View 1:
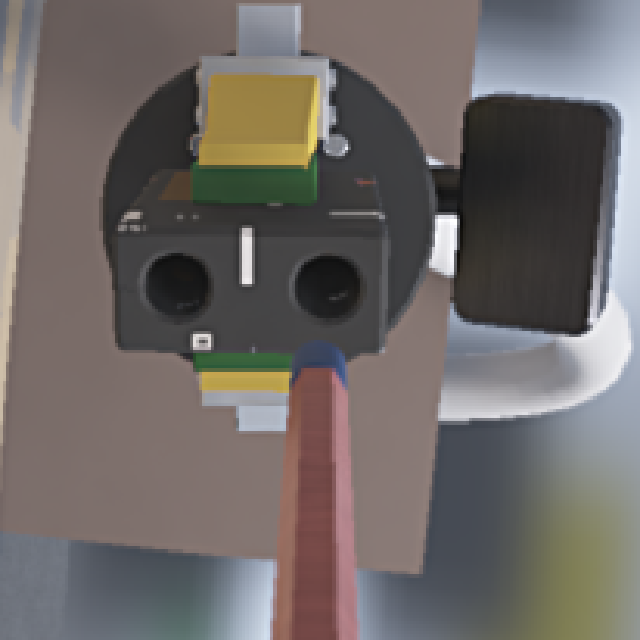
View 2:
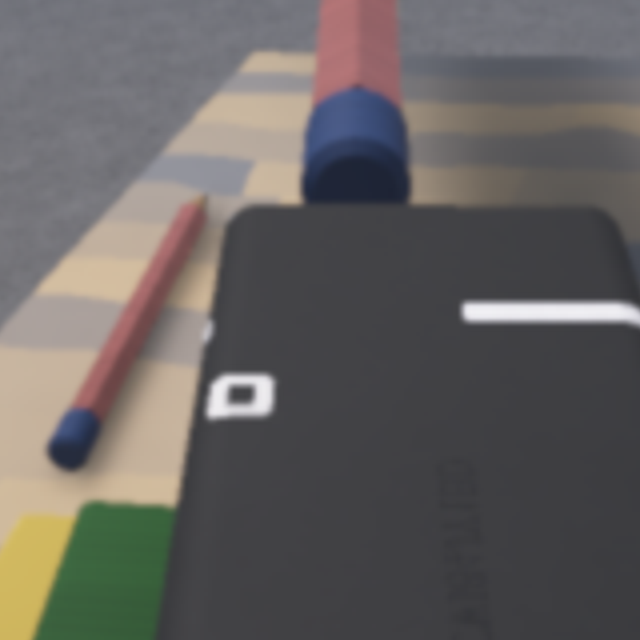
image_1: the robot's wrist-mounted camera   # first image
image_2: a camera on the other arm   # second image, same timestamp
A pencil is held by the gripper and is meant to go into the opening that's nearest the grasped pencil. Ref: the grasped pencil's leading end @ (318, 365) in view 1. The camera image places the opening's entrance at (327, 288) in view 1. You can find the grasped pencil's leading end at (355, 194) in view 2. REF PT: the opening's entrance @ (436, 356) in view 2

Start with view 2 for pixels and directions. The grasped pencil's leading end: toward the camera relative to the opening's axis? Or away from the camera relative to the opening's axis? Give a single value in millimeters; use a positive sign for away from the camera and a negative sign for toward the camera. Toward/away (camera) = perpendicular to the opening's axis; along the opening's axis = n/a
1
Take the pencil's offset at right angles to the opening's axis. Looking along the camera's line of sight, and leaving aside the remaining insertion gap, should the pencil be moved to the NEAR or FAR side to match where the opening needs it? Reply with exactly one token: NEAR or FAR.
NEAR
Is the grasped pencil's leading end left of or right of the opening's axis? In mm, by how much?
Left, 5 mm
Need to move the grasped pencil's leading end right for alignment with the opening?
Yes
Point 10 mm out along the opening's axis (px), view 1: (327, 305)
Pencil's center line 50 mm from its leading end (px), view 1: (316, 507)
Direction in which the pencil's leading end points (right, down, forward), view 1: [0.01, -0.34, 0.94]
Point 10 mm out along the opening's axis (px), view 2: (429, 278)
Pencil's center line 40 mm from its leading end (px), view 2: (358, 23)
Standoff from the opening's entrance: 26 mm
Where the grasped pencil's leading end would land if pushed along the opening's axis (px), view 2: (354, 376)
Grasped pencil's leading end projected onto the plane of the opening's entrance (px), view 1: (318, 315)
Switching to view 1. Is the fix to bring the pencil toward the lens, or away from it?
Toward the lens, 5 mm.
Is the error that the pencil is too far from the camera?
Yes
